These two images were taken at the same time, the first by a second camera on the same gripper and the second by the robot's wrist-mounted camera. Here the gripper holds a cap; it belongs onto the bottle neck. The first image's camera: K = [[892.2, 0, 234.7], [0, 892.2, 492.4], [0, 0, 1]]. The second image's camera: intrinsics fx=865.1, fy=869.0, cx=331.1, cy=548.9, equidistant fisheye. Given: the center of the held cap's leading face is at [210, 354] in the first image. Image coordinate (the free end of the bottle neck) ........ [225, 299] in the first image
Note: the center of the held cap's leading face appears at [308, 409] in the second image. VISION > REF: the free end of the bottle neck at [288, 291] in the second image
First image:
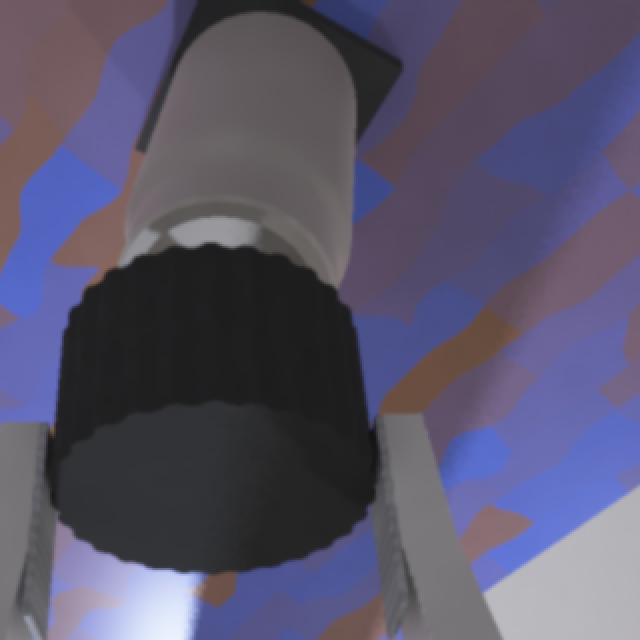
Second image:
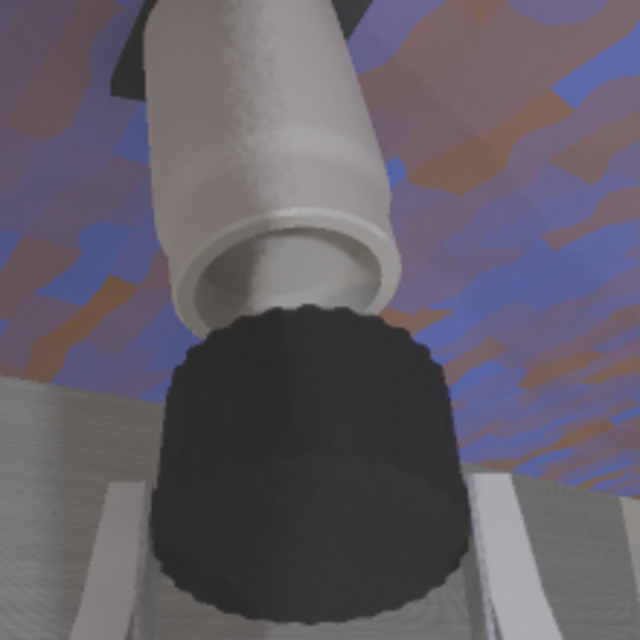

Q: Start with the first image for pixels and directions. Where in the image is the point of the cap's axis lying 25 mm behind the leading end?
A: [213, 480]

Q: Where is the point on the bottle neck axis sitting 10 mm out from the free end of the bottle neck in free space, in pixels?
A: [219, 332]

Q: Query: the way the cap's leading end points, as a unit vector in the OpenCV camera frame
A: [-0.03, -0.85, 0.53]

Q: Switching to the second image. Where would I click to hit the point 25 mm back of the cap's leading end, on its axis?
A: [310, 532]

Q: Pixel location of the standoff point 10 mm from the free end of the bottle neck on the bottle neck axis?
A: [297, 335]

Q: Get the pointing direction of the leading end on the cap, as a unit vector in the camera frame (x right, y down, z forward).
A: [-0.03, -0.85, 0.53]

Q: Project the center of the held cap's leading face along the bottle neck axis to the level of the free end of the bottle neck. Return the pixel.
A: [289, 307]

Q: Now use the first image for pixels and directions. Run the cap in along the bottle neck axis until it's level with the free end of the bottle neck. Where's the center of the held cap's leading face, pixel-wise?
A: [226, 277]

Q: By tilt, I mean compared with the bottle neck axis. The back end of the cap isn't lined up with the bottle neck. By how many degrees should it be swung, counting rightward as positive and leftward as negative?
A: -10°

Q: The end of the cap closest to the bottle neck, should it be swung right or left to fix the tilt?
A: It should be swung right.

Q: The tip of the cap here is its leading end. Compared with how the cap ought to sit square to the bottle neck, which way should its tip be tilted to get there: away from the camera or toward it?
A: Away from the camera

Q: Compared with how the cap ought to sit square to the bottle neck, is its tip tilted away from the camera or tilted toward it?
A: Toward it

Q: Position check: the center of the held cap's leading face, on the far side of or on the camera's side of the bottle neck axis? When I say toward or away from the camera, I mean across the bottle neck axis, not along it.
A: camera's side

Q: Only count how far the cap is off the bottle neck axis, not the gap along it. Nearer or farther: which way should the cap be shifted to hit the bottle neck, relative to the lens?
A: Farther

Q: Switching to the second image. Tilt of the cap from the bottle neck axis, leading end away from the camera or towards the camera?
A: away
